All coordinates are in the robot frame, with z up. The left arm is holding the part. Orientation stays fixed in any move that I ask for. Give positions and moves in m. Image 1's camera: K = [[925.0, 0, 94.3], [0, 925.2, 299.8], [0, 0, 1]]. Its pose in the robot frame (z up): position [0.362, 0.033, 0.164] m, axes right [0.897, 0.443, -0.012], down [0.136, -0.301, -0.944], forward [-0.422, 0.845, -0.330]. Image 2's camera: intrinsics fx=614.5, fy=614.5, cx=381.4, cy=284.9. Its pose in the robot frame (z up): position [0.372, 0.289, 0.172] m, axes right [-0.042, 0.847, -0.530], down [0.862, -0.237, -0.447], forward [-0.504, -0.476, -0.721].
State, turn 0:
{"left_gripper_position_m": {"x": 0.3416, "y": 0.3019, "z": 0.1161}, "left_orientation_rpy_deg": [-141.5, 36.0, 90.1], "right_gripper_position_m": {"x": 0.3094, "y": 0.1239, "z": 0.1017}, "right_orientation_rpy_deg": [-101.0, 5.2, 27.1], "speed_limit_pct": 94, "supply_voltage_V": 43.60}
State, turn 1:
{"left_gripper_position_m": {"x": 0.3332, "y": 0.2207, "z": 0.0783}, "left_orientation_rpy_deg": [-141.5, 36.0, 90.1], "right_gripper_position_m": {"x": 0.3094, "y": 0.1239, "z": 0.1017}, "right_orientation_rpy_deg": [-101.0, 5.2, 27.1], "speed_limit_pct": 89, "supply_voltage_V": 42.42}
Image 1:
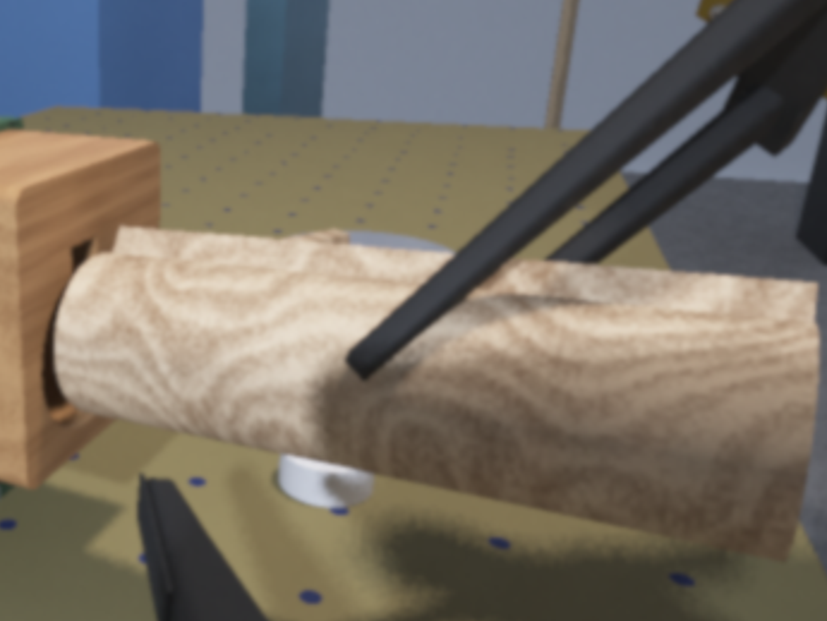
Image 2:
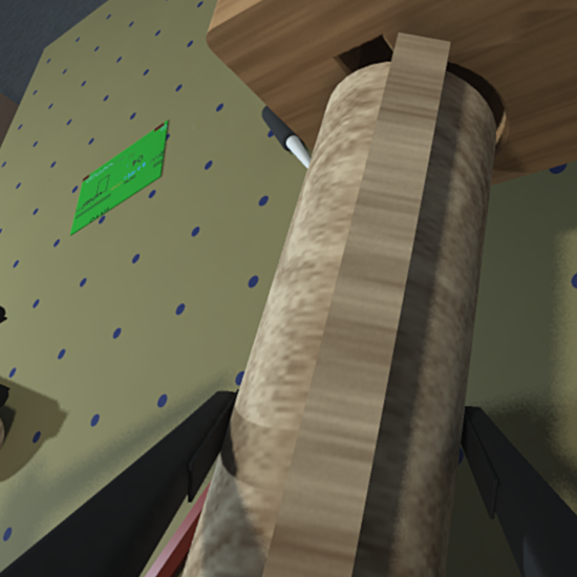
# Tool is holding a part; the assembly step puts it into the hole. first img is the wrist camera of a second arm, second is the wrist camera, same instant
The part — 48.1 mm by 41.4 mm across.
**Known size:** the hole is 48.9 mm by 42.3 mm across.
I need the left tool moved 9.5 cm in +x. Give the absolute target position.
{"x": 0.4282, "y": 0.2207, "z": 0.0783}
